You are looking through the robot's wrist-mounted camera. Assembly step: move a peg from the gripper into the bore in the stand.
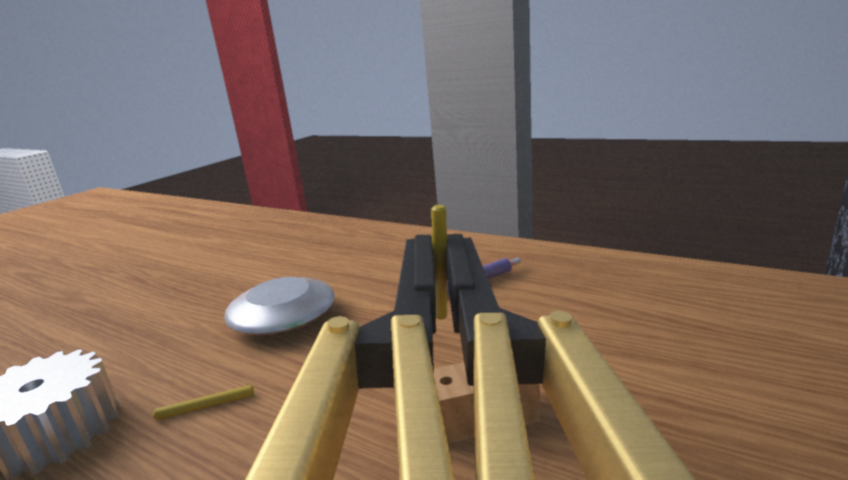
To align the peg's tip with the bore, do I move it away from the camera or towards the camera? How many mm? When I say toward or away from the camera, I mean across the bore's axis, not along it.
Away, 1 mm
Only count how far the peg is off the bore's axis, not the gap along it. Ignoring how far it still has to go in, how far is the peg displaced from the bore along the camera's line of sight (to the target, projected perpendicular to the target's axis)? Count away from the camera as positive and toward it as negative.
-1 mm
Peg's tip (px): (440, 317)
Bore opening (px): (446, 380)
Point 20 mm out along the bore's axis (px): (441, 331)
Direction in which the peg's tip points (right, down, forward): [0.02, 0.93, 0.37]
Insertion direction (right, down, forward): [0.09, 0.92, 0.37]
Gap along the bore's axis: 26 mm
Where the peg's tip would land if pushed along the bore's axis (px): (446, 383)
